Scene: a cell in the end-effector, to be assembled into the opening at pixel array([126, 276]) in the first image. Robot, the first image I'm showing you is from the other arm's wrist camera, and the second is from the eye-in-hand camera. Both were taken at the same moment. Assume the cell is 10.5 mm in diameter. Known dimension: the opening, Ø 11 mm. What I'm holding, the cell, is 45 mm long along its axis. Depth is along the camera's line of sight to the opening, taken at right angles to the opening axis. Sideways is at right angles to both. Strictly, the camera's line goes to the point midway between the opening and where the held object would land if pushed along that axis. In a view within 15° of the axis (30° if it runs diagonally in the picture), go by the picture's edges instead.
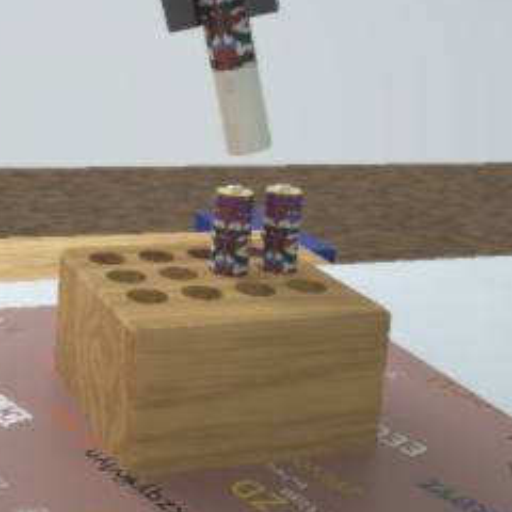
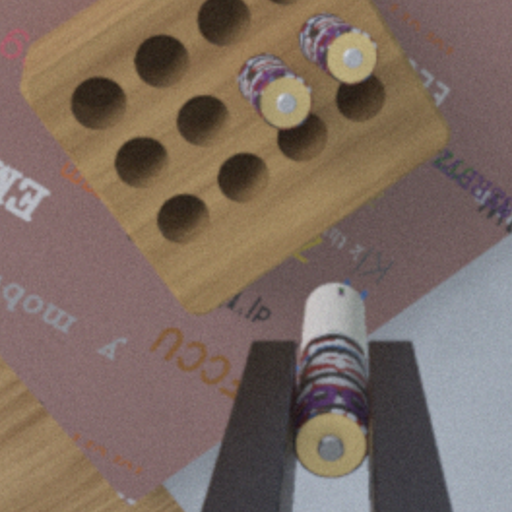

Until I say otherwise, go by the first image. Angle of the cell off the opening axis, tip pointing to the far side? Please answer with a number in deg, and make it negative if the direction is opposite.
-1

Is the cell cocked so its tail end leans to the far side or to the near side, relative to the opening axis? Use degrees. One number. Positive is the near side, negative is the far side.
-1

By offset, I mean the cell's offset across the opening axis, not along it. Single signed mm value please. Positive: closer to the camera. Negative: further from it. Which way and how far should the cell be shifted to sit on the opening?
-21.8

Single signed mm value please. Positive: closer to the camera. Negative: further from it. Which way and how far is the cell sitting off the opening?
21.8

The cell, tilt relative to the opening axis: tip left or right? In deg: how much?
15° right

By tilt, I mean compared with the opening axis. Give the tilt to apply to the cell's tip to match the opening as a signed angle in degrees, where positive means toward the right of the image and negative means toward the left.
-15°
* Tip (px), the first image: (249, 150)
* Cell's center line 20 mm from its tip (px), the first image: (233, 65)
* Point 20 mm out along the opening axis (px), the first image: (131, 203)
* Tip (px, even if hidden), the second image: (334, 310)
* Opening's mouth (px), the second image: (142, 162)
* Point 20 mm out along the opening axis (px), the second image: (149, 191)
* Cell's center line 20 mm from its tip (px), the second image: (333, 362)
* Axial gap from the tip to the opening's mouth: 40.3 mm
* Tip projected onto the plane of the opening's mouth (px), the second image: (289, 235)
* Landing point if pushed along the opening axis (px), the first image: (235, 316)
